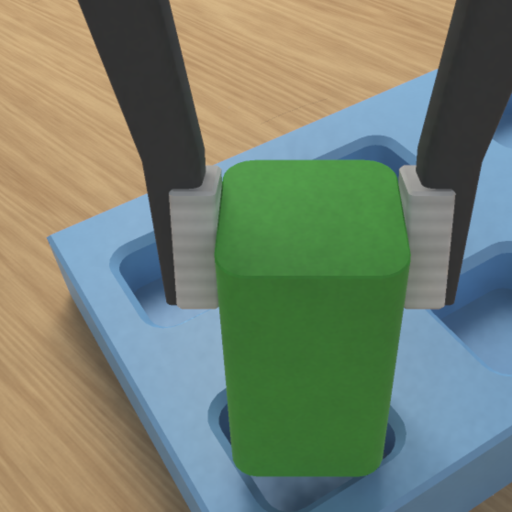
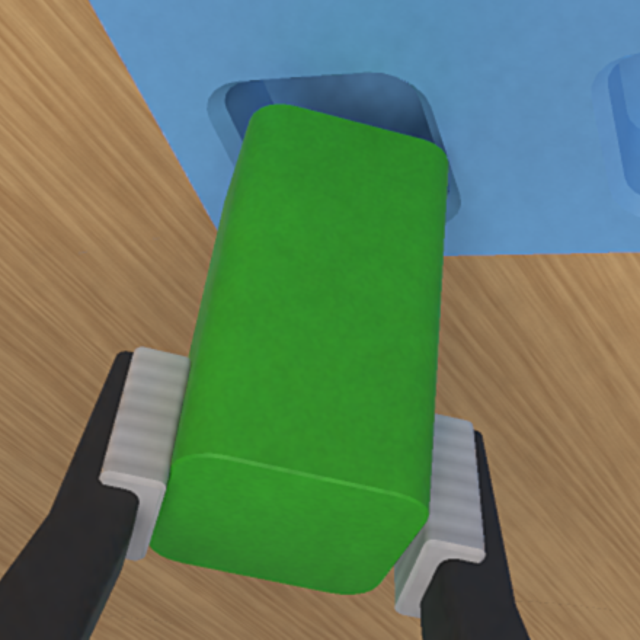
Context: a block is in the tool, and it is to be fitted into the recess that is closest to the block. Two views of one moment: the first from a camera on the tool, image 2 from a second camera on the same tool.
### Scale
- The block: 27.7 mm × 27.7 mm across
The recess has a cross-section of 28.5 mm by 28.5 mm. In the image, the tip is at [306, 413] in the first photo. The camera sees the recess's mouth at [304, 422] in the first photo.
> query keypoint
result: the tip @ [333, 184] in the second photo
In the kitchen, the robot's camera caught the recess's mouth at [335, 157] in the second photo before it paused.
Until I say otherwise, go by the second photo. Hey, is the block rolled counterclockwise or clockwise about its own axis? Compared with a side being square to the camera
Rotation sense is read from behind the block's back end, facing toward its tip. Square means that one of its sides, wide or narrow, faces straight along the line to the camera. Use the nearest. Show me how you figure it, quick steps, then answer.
Across its tip, its midline runs from [236, 160] to [426, 208]
Square to the camera, that would run from [234, 170] to [430, 199]
So it's rolled about 9° clockwise
So: clockwise

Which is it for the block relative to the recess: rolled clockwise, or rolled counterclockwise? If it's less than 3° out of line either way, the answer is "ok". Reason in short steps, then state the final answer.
Across its tip, its midline runs from [236, 160] to [426, 208]
Matched to the recess, that would run from [240, 195] to [429, 174]
So it's rolled about 31° clockwise
So: clockwise

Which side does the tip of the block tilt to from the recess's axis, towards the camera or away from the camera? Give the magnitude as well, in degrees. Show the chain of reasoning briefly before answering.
If it were straight, the block would be seen about 52° from end-on
It's seen about 50° from end-on
Its back end leans 52 - 50 = 2° towards the camera, so its tip points away from the camera
So: 2° away

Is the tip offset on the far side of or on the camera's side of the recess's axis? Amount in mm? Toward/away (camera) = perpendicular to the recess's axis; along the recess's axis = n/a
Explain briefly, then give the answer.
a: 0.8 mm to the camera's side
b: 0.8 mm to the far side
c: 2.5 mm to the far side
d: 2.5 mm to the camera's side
The second photo: tip at [333, 184], recess at [335, 157]
The first photo: tip at [306, 413], recess at [304, 422]
Let g be the gap along the axis, d the offset away from the second photo's camera, and s the offset to the right in the second photo
s ≈ 0.6 mm
In the second photo it looks 3.8 mm out along the axis: 0.77 g + 0.64 d = 3.8
In the first photo it looks 1.6 mm out along the axis: 0.54 g - 0.84 d = 1.6
Solving: g = 4.2 mm, d = 0.8 mm
So: b

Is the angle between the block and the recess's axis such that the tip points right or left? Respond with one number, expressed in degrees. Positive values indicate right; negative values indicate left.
-5

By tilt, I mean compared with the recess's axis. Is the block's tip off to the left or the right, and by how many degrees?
The left, 5°

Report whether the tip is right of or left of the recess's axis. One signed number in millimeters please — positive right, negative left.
0.6
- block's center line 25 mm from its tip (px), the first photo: [308, 326]
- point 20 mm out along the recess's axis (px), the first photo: [296, 360]
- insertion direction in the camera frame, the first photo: [0.08, 0.72, 0.69]
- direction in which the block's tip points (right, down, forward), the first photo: [0.00, 0.75, 0.66]
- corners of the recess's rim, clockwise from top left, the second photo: [209, 93], [407, 80], [454, 218], [275, 223]
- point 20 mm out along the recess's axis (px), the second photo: [305, 272]
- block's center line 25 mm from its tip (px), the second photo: [310, 336]
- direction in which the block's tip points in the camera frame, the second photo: [0.08, -0.70, 0.71]
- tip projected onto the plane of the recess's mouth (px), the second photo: [338, 162]
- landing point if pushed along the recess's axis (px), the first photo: [308, 425]

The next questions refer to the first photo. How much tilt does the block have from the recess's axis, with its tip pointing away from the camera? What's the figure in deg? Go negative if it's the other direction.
-2

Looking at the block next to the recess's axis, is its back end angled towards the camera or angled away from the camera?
away
